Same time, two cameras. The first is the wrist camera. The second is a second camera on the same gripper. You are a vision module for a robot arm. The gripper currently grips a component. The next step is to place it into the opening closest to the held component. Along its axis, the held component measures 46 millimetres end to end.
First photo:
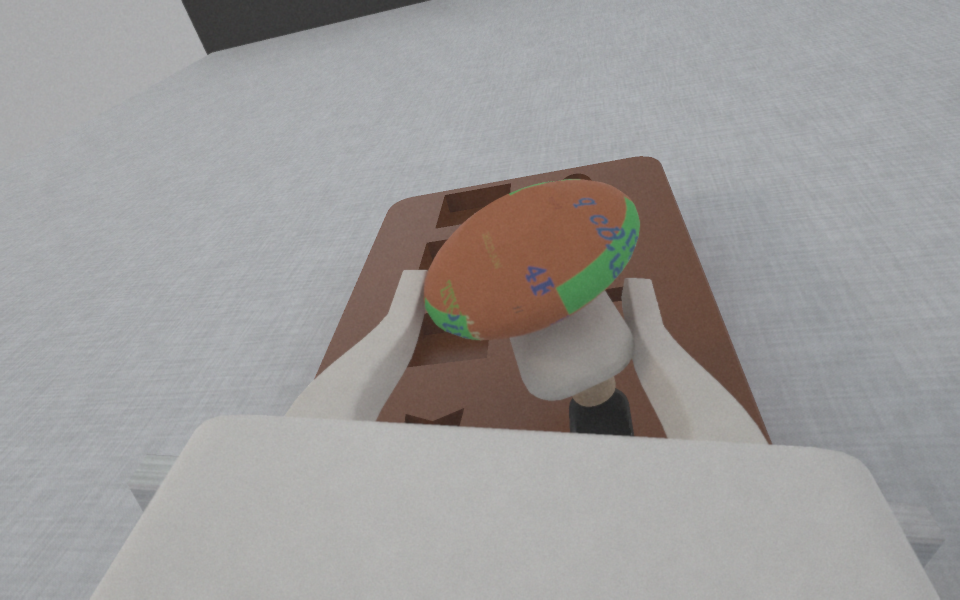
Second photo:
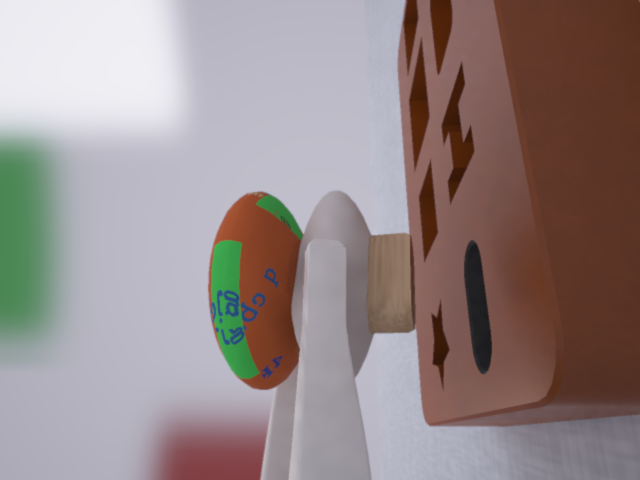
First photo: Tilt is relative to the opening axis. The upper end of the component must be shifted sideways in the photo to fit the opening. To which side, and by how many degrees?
Right, 13°
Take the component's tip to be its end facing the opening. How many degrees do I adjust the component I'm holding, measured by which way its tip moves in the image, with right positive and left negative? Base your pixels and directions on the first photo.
-13°
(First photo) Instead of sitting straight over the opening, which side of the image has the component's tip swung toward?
Right
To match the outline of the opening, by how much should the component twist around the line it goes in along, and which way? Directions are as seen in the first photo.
Clockwise, 14°.
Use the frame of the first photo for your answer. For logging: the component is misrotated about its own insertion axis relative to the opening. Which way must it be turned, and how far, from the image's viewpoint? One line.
clockwise 14 degrees
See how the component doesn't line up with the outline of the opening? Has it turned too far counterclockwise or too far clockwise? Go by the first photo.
counterclockwise
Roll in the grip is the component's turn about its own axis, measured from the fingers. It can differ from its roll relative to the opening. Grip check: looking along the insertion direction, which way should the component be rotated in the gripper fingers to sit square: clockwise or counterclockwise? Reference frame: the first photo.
Clockwise
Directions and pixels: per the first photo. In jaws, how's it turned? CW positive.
-13°
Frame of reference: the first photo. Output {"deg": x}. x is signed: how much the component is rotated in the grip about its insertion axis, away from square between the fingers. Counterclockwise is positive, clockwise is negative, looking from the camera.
{"deg": 13}
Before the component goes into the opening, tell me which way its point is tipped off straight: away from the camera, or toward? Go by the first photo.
Toward
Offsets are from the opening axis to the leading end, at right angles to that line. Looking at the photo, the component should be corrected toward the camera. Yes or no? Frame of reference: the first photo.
Yes
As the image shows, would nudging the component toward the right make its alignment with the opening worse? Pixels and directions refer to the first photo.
No
